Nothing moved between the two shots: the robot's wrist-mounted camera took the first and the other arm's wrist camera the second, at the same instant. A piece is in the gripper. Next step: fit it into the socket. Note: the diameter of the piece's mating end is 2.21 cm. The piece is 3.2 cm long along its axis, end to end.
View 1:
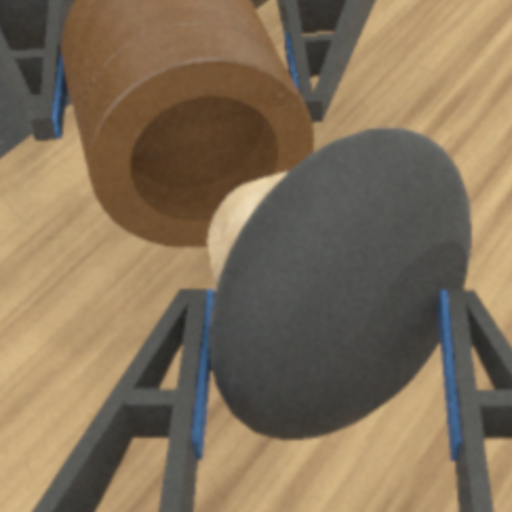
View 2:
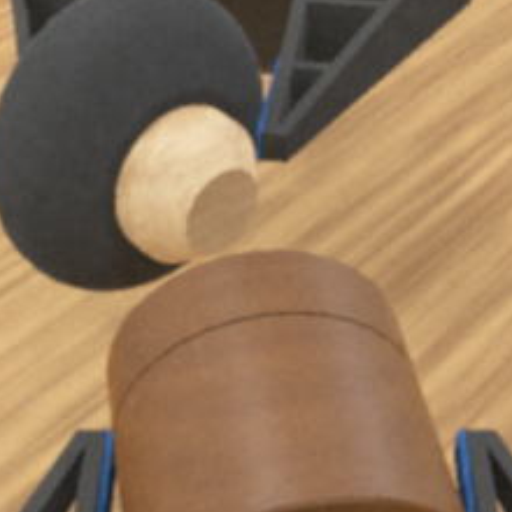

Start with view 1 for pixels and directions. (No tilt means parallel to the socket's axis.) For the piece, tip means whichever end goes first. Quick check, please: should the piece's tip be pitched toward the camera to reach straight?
No

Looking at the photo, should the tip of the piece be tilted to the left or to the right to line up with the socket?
To the right.

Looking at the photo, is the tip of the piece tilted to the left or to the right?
To the left.

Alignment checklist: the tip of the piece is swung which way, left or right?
left

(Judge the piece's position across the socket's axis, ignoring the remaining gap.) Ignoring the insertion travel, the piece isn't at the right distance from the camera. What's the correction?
Move it farther from the camera.

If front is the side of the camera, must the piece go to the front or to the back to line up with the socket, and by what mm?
To the back, 5.7 mm.
